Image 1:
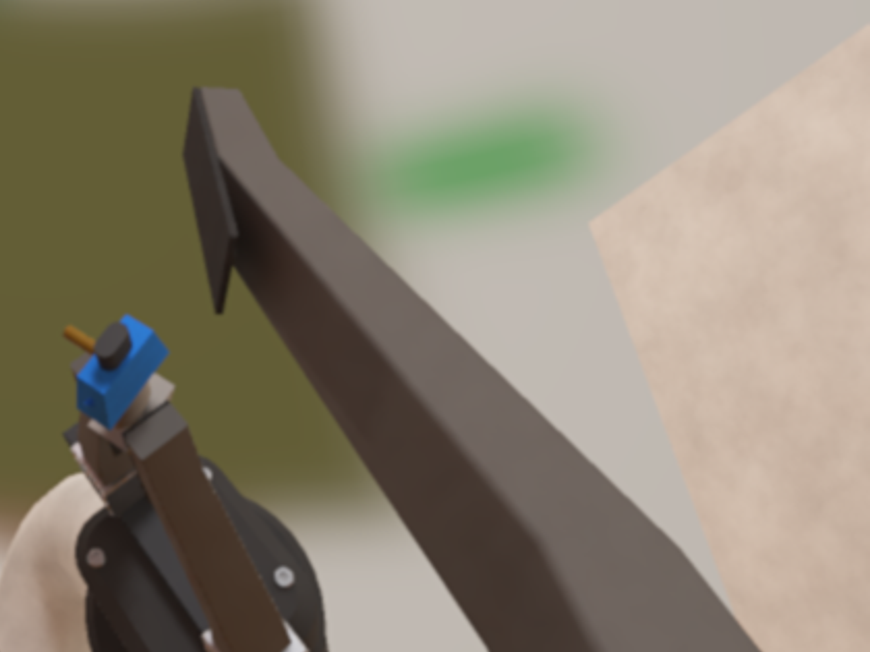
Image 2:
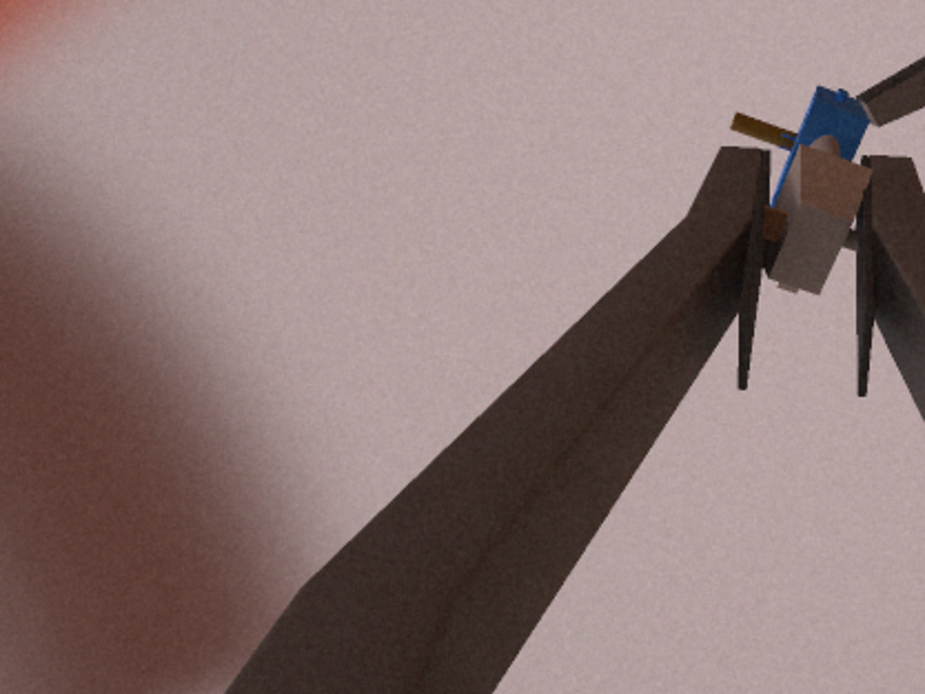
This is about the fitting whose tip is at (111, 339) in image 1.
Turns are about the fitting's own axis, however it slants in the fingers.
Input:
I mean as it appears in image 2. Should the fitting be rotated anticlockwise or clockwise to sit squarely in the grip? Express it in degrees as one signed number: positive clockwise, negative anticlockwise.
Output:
-18
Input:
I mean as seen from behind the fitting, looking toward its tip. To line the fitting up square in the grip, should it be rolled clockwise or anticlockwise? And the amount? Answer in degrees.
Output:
anticlockwise, 18 deg
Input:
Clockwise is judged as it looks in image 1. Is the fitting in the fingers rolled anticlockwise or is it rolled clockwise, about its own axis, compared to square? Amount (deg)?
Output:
anticlockwise, 18 deg
